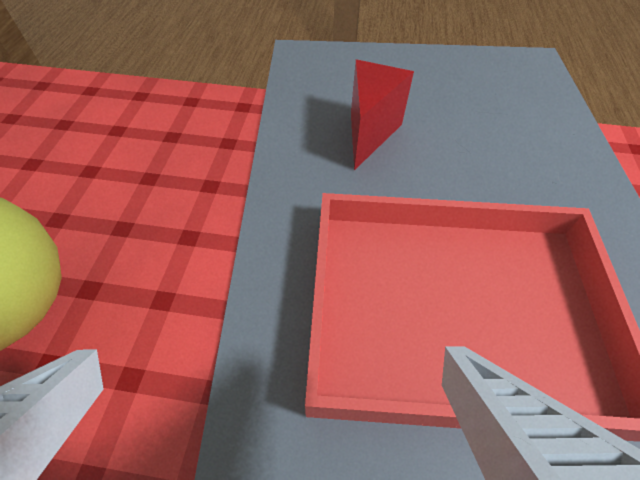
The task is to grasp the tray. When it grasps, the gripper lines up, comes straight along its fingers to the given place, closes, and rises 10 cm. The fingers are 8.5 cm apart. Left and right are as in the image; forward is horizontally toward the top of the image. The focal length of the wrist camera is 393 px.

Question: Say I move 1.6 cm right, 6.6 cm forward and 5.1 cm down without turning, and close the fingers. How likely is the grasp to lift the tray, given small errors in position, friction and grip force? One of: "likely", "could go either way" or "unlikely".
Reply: could go either way

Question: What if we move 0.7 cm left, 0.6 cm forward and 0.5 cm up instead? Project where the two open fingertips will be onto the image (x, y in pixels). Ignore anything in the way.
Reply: [66, 340] and [415, 337]

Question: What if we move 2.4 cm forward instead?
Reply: [127, 284] and [428, 282]

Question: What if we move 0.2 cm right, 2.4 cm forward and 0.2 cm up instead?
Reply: [131, 279] and [435, 277]

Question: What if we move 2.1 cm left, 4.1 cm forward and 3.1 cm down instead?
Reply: [116, 283] and [345, 281]

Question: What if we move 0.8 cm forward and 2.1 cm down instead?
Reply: [139, 363] and [420, 360]

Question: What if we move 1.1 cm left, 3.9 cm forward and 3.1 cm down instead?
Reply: [140, 286] and [371, 285]
